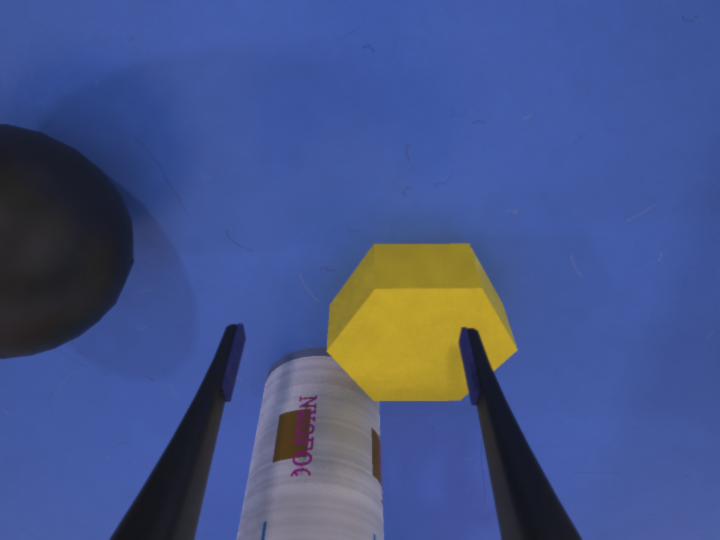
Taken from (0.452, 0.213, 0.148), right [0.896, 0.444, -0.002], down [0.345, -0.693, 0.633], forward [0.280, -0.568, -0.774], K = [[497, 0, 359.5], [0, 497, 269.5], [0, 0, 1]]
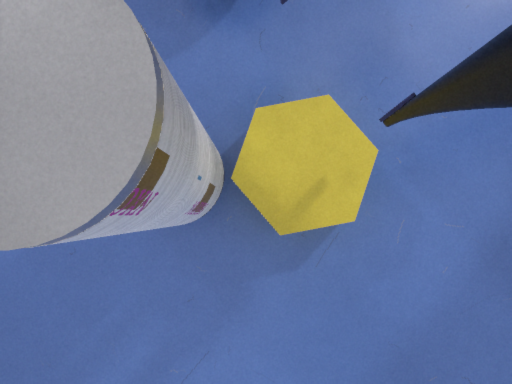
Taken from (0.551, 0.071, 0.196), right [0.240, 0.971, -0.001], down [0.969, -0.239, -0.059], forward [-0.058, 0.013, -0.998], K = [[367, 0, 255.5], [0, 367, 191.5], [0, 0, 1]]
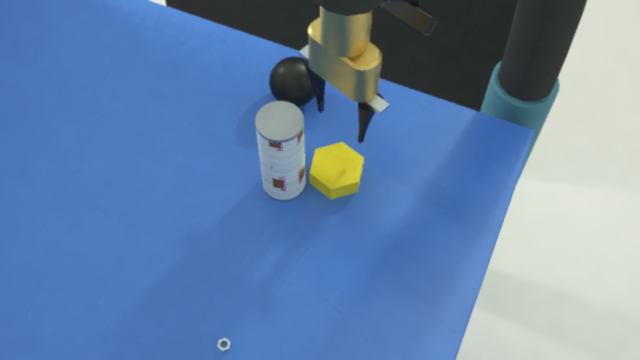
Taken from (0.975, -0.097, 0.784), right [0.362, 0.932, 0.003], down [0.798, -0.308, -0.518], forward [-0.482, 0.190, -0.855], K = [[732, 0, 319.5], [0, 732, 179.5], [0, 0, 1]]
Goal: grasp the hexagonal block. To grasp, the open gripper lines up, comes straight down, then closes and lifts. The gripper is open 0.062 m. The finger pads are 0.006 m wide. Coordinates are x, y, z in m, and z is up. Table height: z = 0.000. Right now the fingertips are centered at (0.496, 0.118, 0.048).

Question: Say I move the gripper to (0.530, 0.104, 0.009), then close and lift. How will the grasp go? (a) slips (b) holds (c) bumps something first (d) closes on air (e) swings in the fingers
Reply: c
